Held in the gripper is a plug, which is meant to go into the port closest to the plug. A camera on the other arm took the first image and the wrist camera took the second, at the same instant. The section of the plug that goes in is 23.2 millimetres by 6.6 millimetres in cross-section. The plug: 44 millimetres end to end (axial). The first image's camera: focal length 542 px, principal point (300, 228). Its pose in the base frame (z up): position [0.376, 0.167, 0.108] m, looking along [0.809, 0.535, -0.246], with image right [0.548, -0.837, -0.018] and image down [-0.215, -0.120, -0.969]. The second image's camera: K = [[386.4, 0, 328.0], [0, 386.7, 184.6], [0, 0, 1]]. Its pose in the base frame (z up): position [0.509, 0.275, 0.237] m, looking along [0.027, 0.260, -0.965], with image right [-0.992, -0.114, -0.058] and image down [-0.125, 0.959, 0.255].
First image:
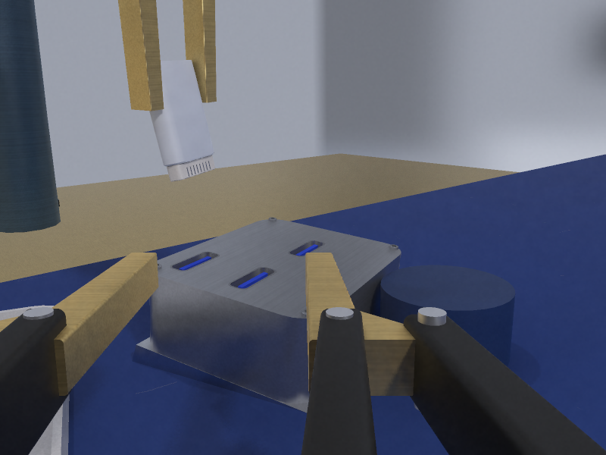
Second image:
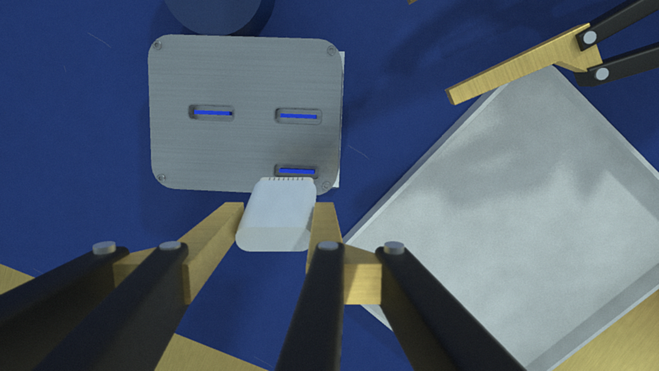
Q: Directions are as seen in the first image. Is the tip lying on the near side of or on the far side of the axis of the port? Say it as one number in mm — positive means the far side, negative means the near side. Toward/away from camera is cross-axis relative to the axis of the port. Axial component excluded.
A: 0.0

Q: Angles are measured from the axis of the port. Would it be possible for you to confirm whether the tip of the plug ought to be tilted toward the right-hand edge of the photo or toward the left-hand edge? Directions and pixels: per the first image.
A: It ought to be tilted toward the left-hand edge.

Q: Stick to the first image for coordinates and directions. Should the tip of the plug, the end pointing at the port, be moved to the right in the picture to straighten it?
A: No

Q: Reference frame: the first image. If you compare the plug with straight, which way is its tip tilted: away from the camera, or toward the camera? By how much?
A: Toward the camera, 7 degrees

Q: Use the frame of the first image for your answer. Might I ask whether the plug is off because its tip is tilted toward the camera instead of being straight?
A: Yes
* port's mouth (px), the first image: (195, 260)
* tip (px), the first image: (193, 175)
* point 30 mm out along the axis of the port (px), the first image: (196, 190)
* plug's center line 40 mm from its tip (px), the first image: (168, 72)
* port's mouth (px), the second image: (296, 171)
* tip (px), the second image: (286, 184)
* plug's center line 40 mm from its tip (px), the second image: (275, 233)
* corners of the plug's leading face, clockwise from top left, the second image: (259, 177), (313, 177), (313, 190), (260, 190)
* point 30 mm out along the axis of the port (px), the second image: (287, 179)
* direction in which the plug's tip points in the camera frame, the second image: [0.00, -0.42, 0.91]
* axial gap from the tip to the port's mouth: 36.4 mm
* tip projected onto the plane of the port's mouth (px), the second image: (297, 173)
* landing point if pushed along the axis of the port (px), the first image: (192, 260)
